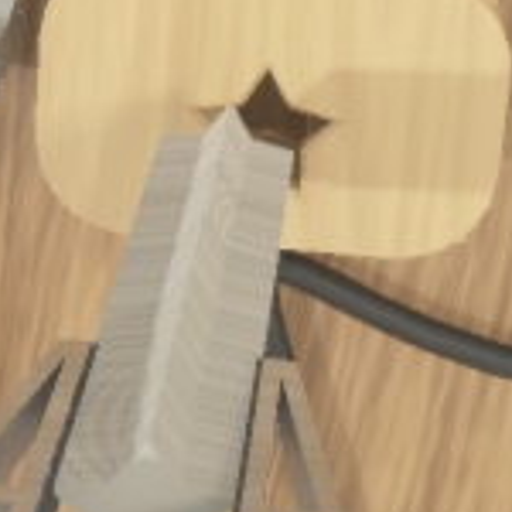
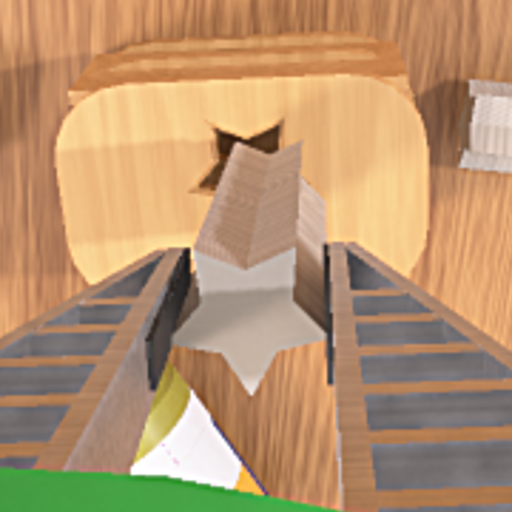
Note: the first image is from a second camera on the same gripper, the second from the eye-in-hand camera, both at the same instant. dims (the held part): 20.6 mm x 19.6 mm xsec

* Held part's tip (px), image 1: (225, 163)
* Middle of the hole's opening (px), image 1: (263, 137)
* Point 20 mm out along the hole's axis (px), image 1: (251, 189)
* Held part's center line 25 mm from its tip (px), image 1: (203, 257)
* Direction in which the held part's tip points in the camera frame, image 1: [-0.01, -0.38, 0.93]
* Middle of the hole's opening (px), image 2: (249, 170)
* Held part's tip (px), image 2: (271, 185)
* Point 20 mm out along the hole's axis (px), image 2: (243, 207)
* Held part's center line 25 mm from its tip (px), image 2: (265, 217)
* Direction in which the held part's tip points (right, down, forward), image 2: [-0.03, -0.23, 0.97]
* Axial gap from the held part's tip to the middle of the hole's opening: 10.2 mm
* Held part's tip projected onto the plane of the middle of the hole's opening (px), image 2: (272, 167)
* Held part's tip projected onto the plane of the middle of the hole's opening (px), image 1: (232, 138)

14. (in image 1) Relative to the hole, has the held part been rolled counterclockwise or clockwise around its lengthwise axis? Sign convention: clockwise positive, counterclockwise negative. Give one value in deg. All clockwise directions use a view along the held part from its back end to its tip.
1

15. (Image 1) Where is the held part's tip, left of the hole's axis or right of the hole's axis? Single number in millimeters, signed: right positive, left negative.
-4.7

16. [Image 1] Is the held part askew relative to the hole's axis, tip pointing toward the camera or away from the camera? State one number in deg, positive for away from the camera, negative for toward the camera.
-8
